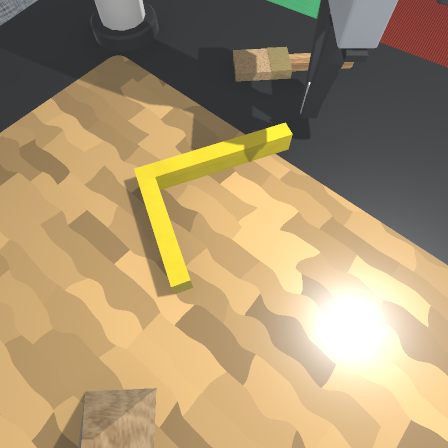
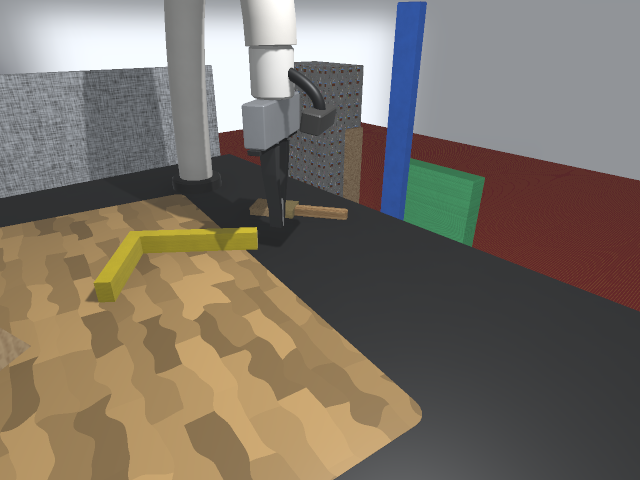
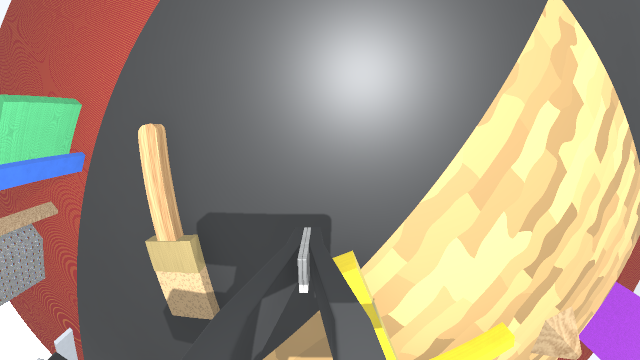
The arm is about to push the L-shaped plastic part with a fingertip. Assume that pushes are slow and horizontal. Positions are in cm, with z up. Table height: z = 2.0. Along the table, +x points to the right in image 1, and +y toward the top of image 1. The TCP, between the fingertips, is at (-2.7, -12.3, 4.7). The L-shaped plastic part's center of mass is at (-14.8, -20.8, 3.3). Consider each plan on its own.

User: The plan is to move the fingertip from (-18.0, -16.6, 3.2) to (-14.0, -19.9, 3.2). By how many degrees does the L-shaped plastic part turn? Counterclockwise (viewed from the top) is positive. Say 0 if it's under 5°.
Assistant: -14

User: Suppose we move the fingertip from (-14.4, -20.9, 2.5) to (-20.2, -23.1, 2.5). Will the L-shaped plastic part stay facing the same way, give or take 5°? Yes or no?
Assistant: Yes

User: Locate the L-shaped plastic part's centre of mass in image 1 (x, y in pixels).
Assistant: (196, 186)

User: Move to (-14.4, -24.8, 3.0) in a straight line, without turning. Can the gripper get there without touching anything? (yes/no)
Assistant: no

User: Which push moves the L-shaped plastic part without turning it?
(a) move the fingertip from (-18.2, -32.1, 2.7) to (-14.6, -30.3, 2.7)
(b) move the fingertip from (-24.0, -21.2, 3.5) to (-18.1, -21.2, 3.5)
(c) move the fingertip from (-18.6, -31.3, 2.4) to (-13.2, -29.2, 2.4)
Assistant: (b)

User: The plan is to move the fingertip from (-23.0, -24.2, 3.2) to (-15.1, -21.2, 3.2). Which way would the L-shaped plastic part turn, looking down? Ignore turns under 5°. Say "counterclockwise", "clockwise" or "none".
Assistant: none
